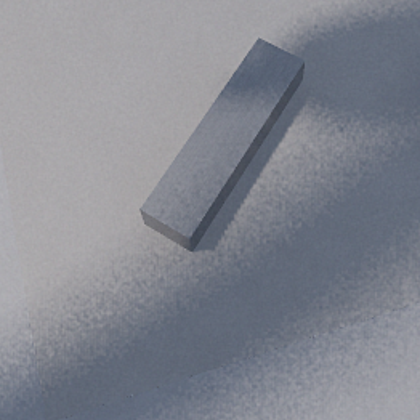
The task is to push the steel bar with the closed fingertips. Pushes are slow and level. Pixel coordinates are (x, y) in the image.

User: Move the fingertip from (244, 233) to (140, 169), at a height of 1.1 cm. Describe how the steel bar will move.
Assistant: It slides, and turns clockwise by about 45° (seen from above).
